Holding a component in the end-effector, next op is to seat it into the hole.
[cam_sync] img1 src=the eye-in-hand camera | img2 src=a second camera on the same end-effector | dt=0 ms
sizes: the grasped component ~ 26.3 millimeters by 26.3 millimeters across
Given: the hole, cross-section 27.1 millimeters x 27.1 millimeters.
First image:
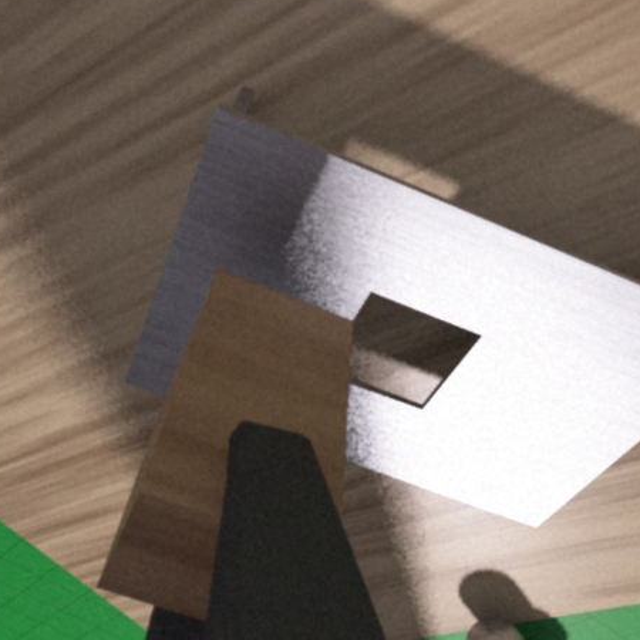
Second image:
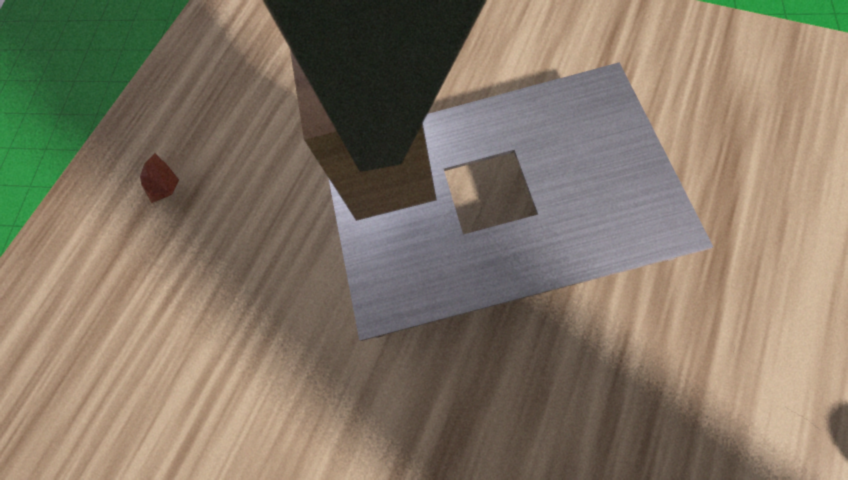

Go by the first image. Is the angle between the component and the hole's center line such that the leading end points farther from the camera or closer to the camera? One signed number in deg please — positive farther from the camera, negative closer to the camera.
0
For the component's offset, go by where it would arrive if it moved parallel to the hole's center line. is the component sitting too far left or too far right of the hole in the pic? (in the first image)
too far left
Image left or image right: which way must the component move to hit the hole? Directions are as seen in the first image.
Image right
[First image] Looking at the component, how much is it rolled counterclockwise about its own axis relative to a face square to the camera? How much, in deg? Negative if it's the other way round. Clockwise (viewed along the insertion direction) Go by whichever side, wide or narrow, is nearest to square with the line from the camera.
-11
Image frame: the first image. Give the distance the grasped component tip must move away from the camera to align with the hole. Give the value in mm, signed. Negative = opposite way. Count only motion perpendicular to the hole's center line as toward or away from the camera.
17.2
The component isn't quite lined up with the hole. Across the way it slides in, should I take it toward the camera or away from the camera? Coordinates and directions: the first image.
away
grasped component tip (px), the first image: [261, 343]
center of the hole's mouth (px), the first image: [398, 355]
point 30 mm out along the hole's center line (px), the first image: [401, 461]
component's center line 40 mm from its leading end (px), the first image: [219, 528]
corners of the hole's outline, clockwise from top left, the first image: [370, 291], [483, 335], [422, 410], [320, 373]
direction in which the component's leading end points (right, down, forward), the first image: [0.11, -0.61, 0.79]
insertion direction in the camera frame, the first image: [0.11, -0.61, 0.79]
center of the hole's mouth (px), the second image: [489, 190]
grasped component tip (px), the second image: [388, 174]
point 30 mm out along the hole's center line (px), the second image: [492, 146]
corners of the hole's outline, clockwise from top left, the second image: [443, 168], [514, 149], [538, 214], [463, 234]
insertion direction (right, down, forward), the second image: [0.10, 0.34, 0.94]
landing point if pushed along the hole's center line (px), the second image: [397, 199]
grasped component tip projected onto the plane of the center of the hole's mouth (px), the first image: [274, 284]
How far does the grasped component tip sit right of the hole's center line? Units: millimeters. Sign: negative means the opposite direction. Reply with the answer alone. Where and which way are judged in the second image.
-33.4
